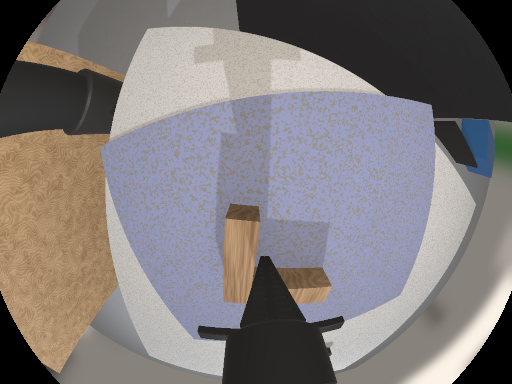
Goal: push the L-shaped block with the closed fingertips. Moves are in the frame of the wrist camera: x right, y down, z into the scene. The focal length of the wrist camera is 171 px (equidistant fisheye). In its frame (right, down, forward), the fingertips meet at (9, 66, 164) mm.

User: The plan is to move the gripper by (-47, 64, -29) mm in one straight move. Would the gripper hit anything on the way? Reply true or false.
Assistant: true

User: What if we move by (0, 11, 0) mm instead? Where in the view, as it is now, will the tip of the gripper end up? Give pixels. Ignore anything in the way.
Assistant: (264, 267)
